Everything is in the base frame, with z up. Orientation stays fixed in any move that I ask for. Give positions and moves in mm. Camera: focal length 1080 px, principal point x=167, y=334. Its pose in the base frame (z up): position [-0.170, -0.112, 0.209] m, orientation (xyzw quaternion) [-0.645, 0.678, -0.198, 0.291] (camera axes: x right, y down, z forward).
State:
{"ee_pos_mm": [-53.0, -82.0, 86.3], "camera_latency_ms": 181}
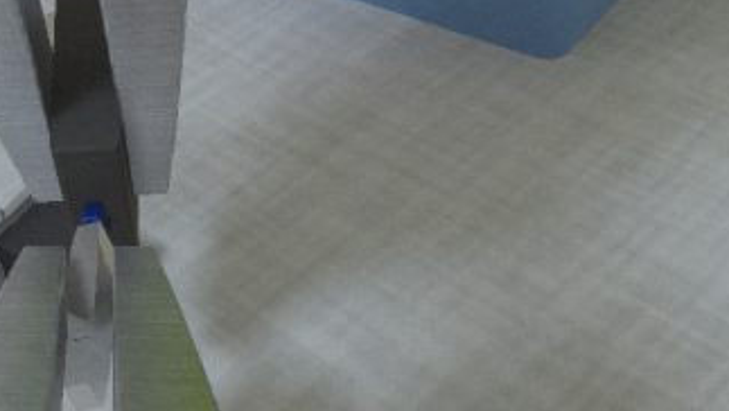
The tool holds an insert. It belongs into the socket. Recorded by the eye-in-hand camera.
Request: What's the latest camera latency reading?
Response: 181 ms
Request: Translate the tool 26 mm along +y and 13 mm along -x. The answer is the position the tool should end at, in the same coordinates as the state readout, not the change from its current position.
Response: [-66.0, -56.0, 86.3]
